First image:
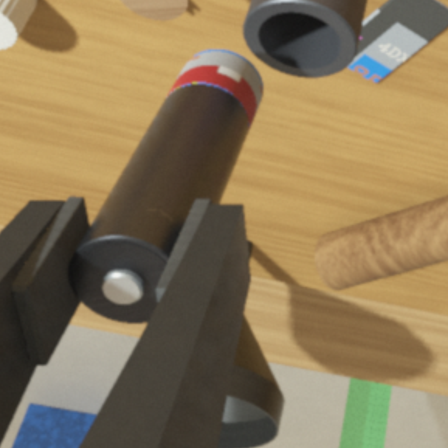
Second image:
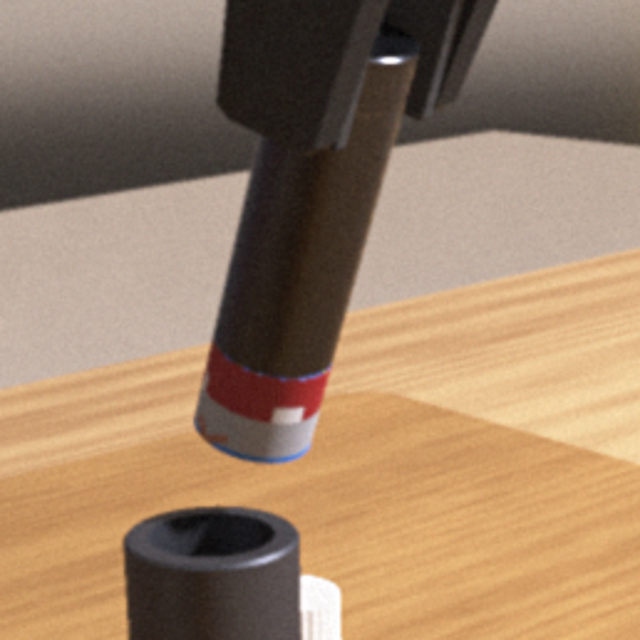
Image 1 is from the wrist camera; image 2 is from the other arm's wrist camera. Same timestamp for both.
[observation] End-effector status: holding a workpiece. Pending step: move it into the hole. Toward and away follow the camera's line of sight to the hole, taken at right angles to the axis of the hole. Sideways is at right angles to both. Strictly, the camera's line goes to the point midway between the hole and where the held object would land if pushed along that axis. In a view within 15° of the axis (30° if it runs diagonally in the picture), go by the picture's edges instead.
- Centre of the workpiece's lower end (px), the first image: x=222, y=84
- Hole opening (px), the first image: x=299, y=41
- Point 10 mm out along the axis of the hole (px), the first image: x=288, y=83
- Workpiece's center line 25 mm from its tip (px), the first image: x=181, y=167
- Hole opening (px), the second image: x=210, y=534
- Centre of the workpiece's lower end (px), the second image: x=251, y=432
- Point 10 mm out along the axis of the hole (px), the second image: x=207, y=452
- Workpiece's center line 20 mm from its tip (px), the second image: x=288, y=286
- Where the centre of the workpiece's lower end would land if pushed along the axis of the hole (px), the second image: x=253, y=500
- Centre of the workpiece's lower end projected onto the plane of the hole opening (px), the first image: x=235, y=48
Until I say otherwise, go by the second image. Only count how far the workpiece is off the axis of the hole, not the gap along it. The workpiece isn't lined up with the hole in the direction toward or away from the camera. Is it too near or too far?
Too far
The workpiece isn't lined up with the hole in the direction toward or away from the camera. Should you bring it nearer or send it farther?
Nearer
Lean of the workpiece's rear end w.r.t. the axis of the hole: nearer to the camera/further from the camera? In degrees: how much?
Nearer, 15°
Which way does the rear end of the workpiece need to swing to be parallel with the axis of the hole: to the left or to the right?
Left
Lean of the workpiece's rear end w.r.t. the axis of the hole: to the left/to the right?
Right
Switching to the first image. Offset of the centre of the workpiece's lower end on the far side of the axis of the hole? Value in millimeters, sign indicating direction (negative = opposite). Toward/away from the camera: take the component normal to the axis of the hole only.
6.6
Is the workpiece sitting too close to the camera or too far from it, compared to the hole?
Too far
